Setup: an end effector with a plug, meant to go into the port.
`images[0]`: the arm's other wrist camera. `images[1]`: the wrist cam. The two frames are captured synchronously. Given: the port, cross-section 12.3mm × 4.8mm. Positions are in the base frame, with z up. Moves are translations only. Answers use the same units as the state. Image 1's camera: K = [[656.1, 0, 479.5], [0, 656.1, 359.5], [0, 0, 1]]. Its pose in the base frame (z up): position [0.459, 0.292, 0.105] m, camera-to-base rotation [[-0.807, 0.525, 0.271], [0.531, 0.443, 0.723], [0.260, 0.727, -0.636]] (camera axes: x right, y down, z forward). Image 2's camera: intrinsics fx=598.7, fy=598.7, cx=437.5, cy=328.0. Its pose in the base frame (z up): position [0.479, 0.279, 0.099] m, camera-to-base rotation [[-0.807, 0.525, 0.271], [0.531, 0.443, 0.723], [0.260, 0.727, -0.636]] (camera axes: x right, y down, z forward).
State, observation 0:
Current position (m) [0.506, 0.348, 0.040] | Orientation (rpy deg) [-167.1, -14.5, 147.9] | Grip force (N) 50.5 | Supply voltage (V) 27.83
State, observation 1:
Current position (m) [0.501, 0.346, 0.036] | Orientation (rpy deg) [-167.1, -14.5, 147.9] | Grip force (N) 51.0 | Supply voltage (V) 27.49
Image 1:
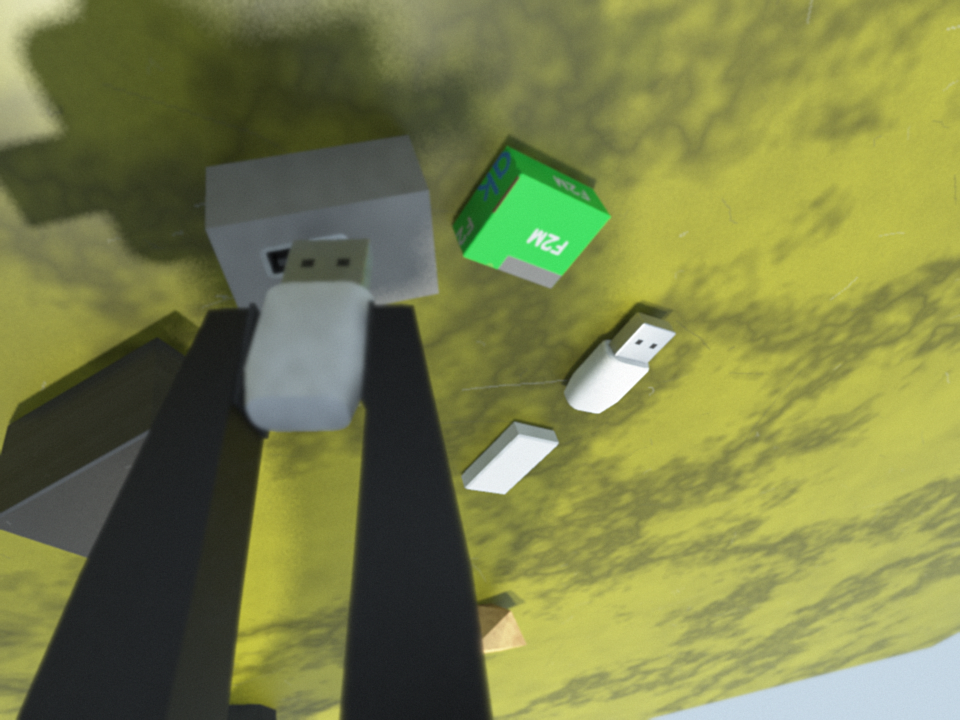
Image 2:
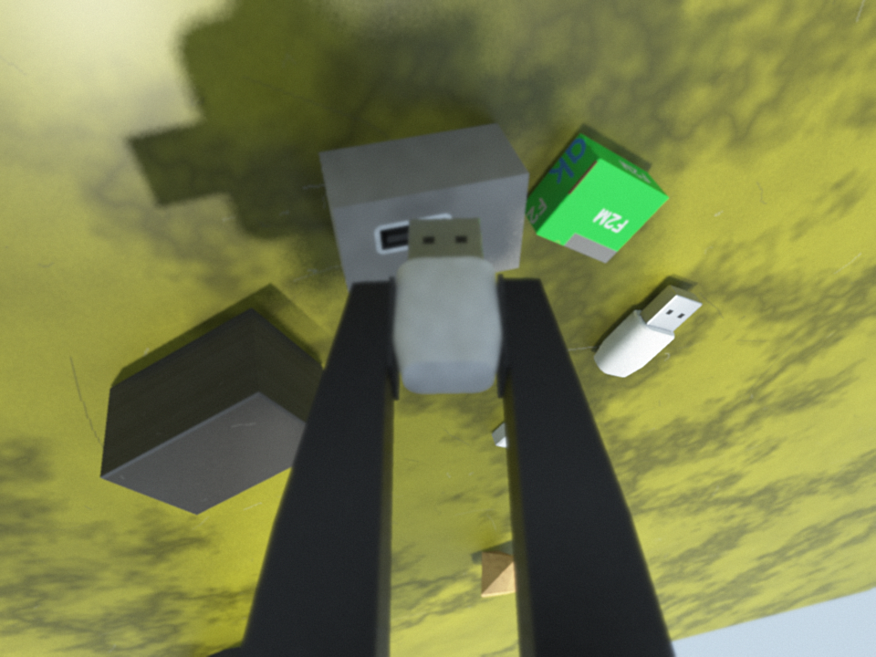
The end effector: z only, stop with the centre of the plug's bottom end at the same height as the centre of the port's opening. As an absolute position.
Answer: [0.501, 0.346, 0.032]

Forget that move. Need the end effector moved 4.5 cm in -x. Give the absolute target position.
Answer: [0.456, 0.346, 0.036]
